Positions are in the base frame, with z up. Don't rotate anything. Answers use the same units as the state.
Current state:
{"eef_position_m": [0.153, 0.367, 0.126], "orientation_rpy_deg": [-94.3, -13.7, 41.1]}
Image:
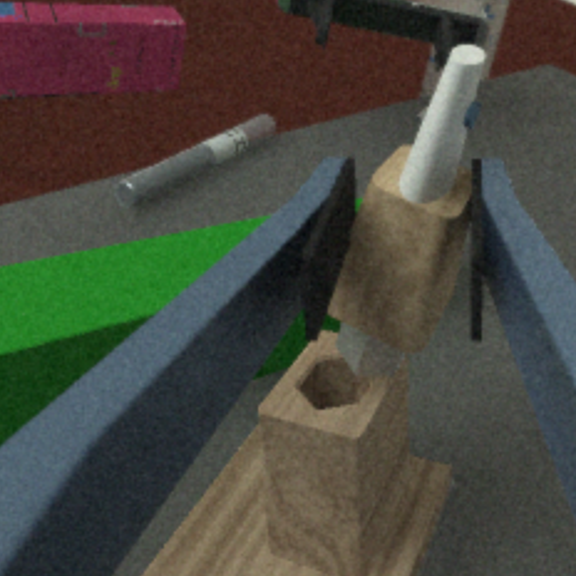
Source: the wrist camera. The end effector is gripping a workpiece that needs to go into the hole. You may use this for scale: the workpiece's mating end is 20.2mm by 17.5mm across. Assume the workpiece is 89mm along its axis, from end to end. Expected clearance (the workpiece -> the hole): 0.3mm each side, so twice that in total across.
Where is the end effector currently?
[0.153, 0.367, 0.126]
